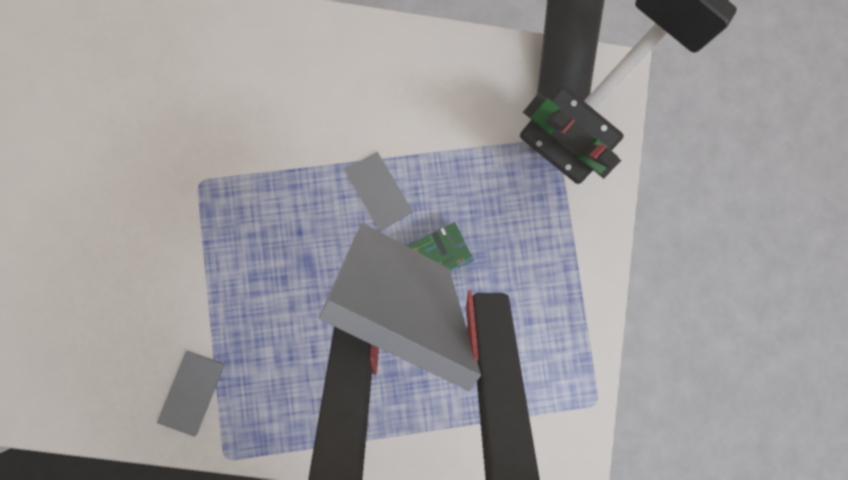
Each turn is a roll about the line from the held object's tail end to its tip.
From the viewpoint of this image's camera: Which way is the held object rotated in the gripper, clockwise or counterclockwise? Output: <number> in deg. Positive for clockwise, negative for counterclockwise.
30.0
